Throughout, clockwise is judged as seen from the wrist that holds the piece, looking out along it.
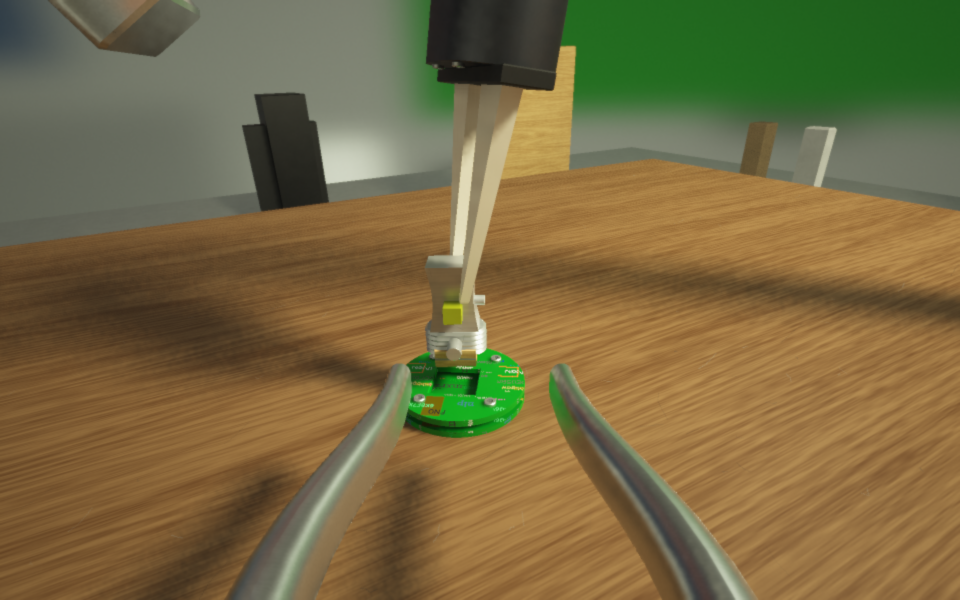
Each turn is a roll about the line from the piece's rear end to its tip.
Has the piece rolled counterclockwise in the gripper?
No
